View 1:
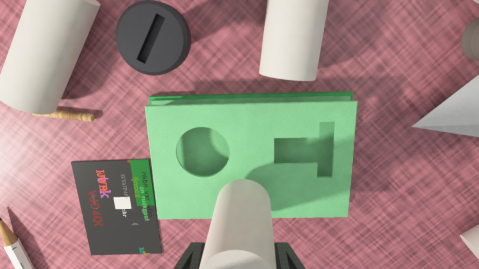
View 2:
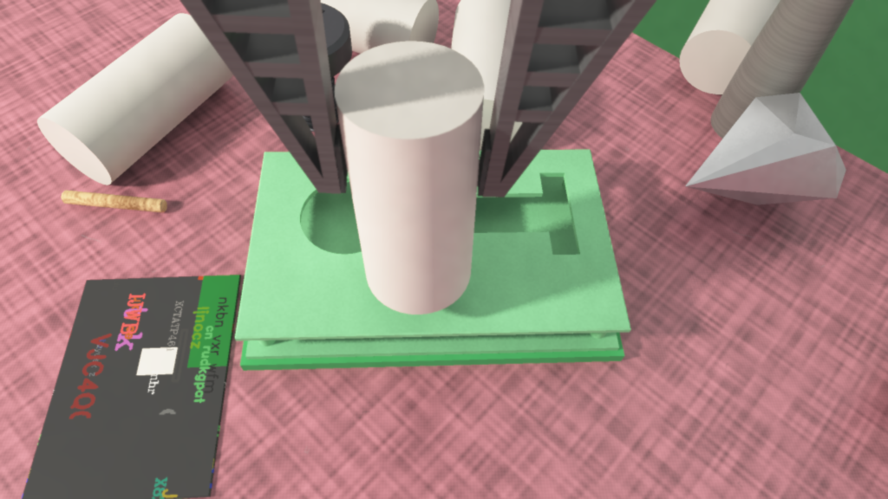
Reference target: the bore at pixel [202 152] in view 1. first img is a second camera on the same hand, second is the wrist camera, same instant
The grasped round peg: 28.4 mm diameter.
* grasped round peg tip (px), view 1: (243, 204)
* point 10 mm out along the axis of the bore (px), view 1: (200, 159)
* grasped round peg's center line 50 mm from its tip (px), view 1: (238, 264)
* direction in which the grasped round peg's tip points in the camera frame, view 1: [0.05, -0.26, 0.97]
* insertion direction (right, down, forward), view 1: [0.02, -0.30, 0.95]
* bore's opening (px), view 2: (347, 214)
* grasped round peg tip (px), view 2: (418, 269)
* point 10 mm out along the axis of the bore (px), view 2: (344, 194)
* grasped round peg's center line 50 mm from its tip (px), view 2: (411, 132)
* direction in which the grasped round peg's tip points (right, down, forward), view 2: [-0.01, 0.59, 0.81]
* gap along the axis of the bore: 10 mm
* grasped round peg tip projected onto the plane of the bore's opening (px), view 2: (418, 286)
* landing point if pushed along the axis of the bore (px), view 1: (243, 195)

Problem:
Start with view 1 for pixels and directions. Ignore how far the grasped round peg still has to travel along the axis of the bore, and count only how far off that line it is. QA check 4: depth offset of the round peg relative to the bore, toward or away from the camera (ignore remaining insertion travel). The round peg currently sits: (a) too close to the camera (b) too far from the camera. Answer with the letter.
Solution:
b

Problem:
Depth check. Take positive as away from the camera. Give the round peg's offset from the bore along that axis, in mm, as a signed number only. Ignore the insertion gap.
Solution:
+21

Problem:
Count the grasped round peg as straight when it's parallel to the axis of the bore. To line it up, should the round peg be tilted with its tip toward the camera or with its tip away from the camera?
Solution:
Tilt it 3° with its tip toward the camera.

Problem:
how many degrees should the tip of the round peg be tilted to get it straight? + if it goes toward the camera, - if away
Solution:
+3°

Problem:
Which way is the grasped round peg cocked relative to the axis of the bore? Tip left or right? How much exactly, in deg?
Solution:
right, 2°

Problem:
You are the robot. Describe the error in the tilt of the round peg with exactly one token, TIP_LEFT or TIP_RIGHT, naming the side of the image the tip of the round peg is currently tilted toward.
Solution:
TIP_RIGHT

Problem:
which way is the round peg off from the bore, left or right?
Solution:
right

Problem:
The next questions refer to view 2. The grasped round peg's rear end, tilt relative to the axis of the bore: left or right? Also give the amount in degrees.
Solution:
left, 1°

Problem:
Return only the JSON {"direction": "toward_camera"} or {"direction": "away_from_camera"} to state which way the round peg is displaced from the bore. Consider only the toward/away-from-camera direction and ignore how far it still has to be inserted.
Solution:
{"direction": "toward_camera"}

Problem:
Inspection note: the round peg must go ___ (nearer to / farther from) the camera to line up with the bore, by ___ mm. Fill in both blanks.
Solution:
Farther from, 28 mm

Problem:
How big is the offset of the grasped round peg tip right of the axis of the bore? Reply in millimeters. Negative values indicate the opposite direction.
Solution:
19
